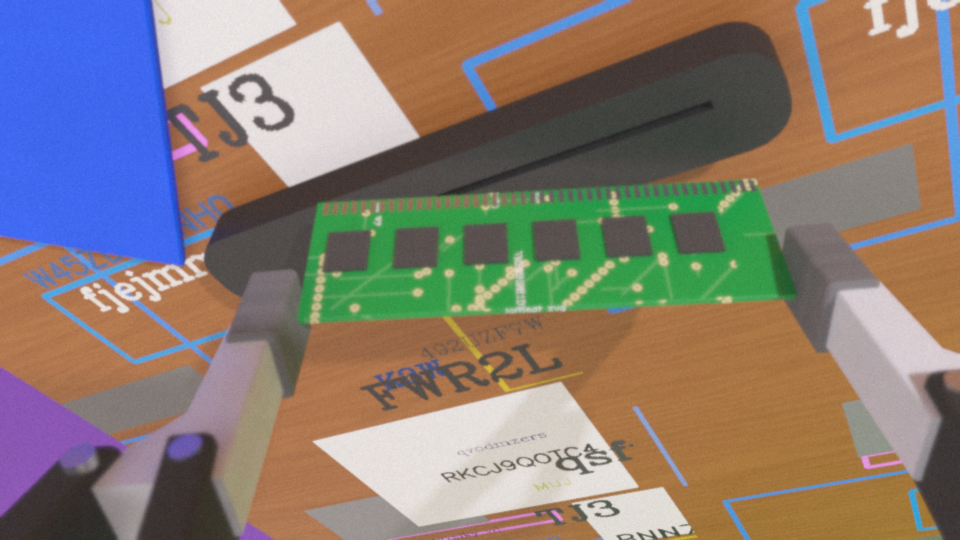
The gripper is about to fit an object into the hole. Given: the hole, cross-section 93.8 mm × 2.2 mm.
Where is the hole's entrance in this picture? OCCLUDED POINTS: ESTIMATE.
[502, 176]
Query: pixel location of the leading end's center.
[534, 193]
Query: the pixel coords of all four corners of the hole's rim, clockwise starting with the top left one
[332, 231], [702, 103], [705, 111], [337, 237]
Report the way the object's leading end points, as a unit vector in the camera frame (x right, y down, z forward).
[-0.02, -0.76, 0.66]
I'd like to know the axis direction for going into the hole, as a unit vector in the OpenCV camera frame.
[0.05, -0.73, 0.68]
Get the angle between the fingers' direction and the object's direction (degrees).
16°
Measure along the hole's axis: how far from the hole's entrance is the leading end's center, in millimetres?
7.3 mm
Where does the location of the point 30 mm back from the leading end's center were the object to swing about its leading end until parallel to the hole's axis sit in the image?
[533, 299]
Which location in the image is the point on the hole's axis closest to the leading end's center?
[500, 198]
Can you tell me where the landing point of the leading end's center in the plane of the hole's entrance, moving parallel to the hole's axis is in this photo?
[535, 171]
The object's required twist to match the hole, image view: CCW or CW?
CCW
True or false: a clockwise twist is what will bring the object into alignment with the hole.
False
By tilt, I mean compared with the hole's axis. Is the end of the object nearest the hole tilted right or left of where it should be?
left
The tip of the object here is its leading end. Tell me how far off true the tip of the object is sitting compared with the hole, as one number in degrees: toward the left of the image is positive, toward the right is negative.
4°
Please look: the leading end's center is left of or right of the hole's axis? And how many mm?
right, 7.3 mm
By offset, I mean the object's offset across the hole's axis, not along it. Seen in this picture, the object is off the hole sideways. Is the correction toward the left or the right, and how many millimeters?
Toward the left, 7.3 mm
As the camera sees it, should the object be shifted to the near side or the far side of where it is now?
the far side
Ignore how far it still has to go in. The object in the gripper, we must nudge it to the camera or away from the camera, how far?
Away from the camera, 1.9 mm.
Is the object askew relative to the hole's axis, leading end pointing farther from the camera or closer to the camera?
closer
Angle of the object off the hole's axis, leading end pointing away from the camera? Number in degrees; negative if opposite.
-2
